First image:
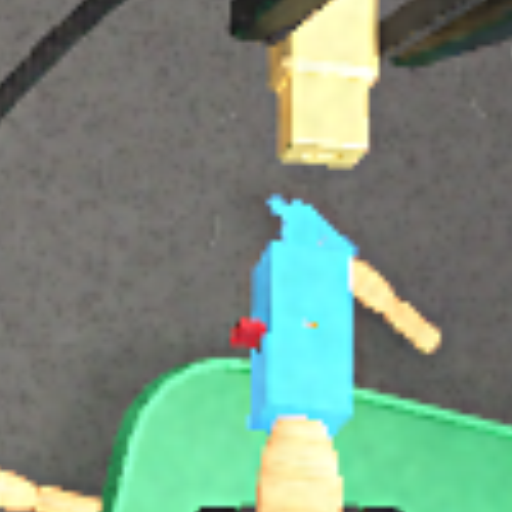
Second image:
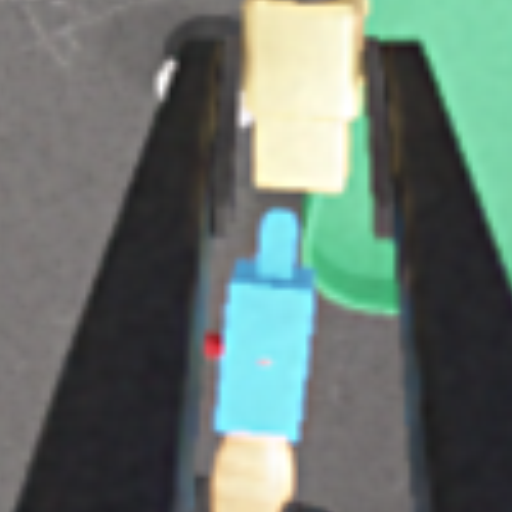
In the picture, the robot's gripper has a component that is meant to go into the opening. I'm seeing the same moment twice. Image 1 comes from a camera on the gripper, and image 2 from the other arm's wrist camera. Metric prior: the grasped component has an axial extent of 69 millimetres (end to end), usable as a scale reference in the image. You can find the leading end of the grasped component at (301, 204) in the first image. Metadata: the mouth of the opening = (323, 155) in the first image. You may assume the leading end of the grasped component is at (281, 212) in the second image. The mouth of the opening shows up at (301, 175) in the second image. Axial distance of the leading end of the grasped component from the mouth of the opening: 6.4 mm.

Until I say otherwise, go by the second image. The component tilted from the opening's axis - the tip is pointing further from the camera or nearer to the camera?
Further
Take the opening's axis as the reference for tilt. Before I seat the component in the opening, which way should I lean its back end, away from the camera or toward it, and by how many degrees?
Away from the camera, by 12 degrees.
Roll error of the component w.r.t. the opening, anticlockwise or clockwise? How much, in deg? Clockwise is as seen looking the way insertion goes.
Can't tell exactly from this view: somewhere between 60 degrees clockwise and 10 degrees anticlockwise. A closer look or another angle would help.
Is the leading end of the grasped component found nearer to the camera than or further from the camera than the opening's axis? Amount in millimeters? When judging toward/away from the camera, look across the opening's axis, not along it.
1.8 mm further
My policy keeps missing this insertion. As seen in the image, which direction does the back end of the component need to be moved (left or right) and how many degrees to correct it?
Right, 5 degrees
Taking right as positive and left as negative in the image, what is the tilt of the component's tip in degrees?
5°
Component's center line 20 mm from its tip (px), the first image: (300, 345)
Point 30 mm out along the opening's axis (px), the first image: (324, 385)
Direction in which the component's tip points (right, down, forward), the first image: [0.01, -0.83, 0.56]
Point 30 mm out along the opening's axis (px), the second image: (297, 370)
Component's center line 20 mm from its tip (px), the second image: (265, 355)
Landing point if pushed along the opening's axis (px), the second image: (282, 167)
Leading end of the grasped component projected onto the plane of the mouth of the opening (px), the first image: (301, 157)
